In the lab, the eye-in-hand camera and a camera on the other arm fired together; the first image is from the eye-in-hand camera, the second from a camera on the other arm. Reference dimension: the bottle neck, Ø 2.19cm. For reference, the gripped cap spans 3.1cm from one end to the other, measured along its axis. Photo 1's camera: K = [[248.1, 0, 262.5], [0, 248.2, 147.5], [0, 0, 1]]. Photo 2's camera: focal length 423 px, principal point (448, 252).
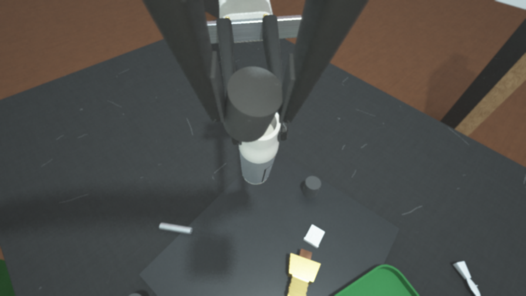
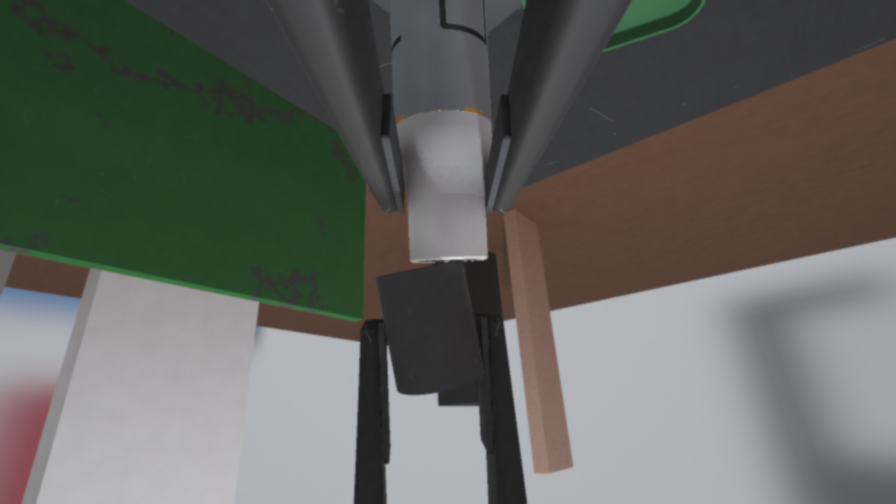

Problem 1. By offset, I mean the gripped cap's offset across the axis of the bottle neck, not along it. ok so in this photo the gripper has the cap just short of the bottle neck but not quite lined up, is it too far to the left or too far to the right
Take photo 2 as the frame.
too far to the left

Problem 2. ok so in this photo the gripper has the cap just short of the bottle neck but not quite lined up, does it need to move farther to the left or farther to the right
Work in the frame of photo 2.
farther to the right

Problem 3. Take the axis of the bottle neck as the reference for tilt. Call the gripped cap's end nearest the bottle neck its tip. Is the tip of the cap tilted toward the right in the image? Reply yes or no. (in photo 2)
no

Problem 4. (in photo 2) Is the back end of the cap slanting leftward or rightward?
It slants rightward.

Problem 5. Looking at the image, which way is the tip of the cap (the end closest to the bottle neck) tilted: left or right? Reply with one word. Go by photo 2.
left
